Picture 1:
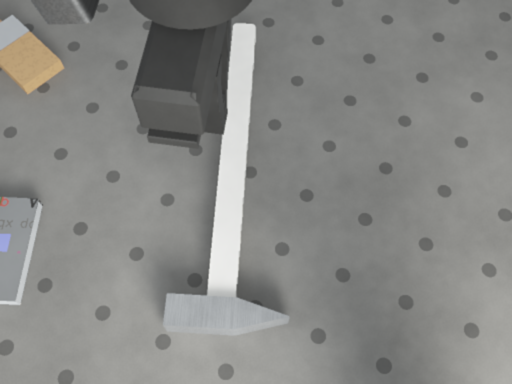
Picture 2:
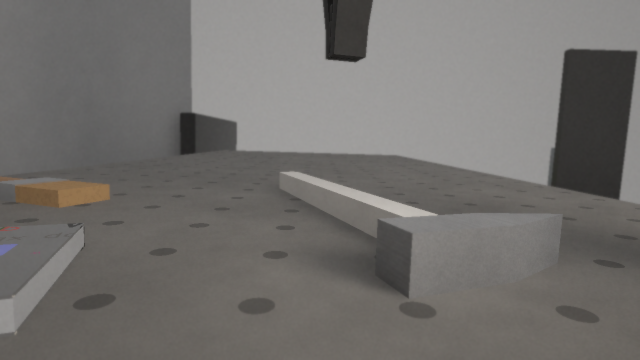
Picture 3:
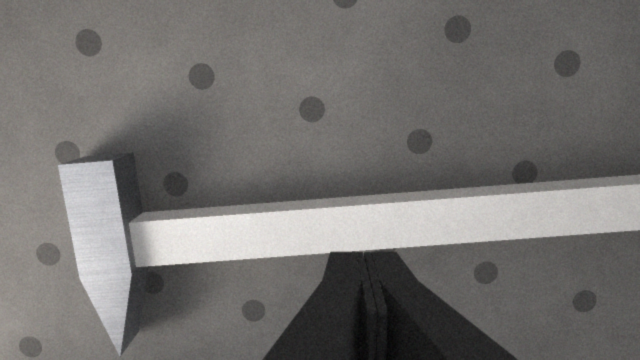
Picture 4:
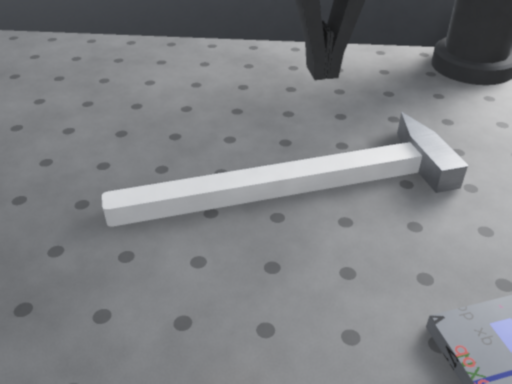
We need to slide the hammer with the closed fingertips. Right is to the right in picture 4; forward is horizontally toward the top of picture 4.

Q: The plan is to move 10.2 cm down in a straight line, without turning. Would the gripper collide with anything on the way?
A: Yes
